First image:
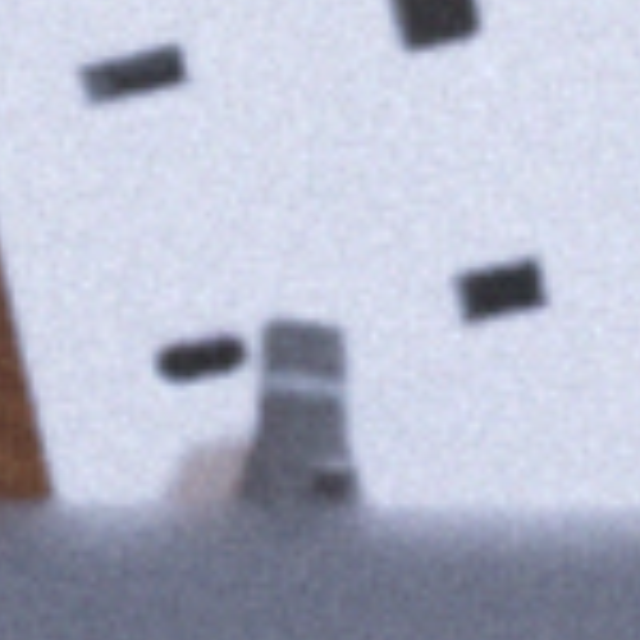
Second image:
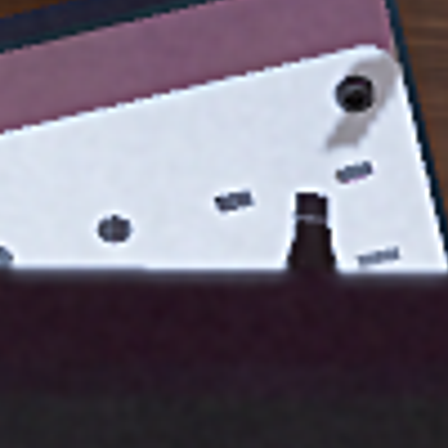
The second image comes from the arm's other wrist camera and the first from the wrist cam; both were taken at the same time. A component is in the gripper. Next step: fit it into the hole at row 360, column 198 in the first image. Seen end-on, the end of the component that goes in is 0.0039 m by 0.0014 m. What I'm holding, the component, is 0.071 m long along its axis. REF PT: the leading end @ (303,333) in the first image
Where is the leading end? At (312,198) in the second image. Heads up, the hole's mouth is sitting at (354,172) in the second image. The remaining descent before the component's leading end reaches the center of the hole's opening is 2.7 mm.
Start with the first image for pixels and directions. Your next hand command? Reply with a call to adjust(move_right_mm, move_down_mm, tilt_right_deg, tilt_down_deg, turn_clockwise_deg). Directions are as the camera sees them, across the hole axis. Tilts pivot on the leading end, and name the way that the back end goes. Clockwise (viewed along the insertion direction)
adjust(-5.1, 1.3, -5, -20, -22)

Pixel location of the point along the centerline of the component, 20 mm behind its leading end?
(300,499)

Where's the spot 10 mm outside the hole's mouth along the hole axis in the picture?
(170,362)

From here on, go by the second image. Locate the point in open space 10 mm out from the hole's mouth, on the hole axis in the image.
(364,229)

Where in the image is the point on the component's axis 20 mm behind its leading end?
(311,265)

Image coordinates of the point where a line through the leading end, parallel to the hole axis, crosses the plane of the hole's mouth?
(310,183)

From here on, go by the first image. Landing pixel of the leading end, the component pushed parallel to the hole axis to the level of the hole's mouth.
(309,333)

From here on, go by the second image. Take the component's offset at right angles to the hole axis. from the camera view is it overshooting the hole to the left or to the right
to the left

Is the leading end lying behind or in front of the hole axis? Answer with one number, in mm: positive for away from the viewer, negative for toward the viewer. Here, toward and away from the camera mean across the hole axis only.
+0.6

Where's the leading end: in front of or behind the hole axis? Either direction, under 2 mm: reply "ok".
ok
